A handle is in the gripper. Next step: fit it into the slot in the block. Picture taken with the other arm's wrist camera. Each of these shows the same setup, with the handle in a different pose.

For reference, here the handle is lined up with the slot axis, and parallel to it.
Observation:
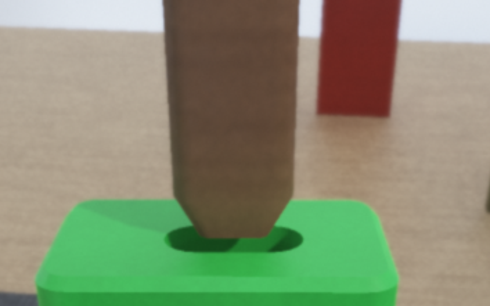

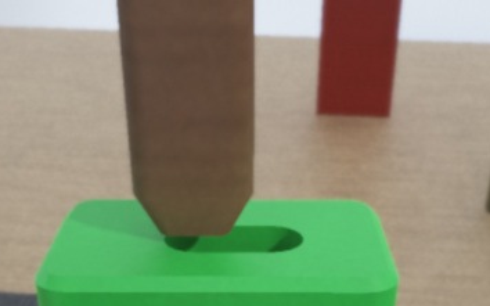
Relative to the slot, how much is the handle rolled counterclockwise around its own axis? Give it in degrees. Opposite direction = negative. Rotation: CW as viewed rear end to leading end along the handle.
0

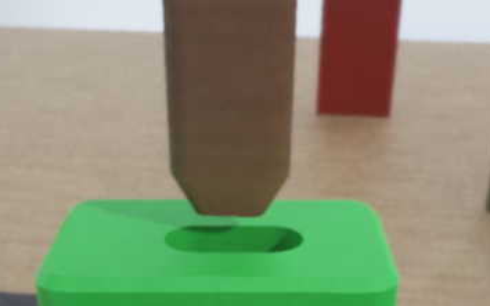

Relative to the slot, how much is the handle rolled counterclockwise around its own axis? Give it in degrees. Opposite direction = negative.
-3

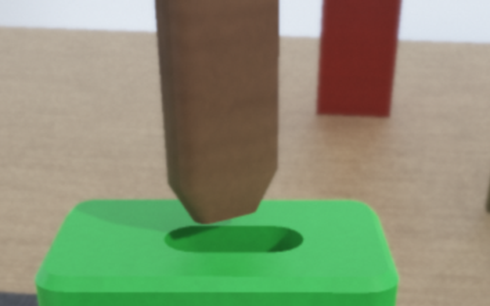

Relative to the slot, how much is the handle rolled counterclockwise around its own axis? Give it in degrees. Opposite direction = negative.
32

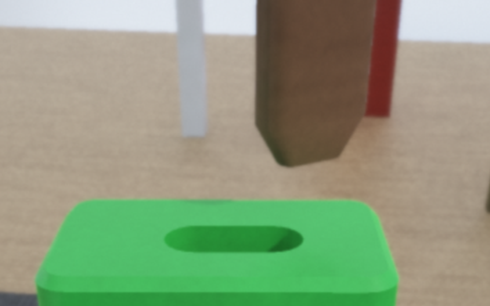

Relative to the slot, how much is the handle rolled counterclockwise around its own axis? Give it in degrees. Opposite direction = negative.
28

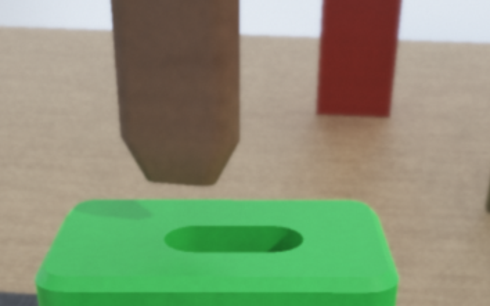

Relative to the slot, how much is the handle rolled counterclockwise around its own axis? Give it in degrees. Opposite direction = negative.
-16

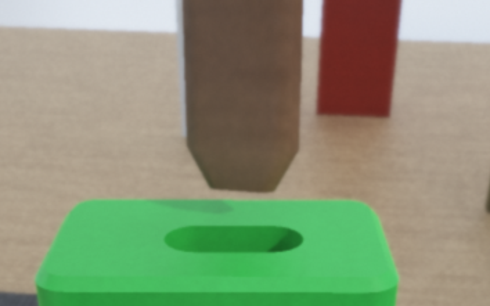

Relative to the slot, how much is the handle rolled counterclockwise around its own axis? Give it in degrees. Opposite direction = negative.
-19
